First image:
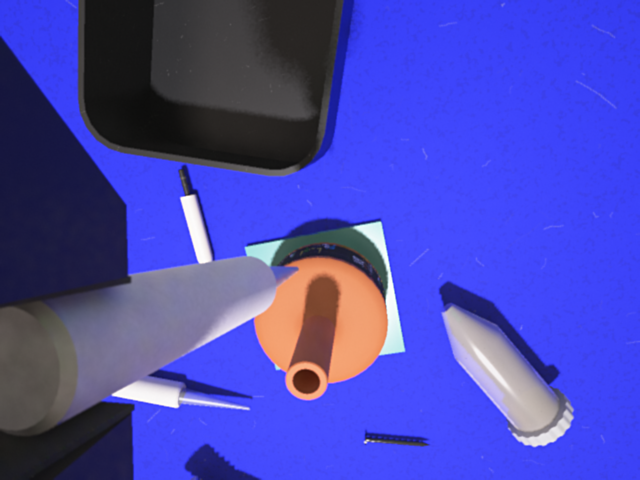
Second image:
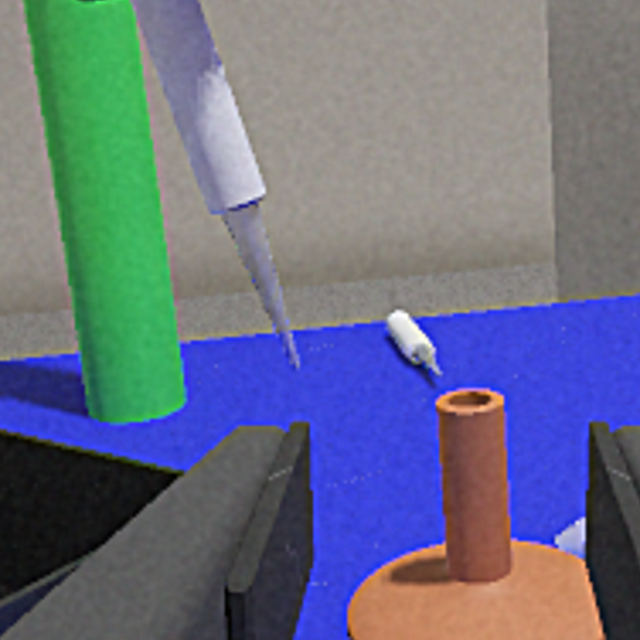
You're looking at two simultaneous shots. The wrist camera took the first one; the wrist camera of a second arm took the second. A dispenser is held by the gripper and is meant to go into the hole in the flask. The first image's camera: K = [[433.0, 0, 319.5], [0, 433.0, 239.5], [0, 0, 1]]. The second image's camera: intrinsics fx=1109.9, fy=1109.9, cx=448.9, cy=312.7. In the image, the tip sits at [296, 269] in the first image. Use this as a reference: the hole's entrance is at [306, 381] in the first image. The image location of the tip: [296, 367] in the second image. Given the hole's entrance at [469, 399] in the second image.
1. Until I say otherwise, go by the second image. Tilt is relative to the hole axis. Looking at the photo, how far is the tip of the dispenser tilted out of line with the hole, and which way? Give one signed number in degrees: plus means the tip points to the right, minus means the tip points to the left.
13.4°
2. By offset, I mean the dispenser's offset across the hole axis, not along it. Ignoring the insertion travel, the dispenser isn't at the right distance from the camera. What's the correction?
Bring it closer to the camera.
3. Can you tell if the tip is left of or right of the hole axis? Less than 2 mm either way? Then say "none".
Left
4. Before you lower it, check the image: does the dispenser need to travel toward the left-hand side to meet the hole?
No
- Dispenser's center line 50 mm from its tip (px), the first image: [230, 291]
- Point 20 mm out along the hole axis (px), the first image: [297, 417]
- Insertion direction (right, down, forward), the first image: [0.10, -0.23, 0.97]
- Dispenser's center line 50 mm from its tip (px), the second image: [222, 162]
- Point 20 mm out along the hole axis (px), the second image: [464, 311]
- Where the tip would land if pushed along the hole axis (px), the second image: [298, 387]
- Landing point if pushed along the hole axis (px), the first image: [298, 264]
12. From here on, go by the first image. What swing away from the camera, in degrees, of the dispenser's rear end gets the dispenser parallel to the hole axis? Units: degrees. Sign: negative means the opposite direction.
+9.0
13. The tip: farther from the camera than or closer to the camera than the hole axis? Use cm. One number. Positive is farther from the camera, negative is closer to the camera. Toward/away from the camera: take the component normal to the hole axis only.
-3.99
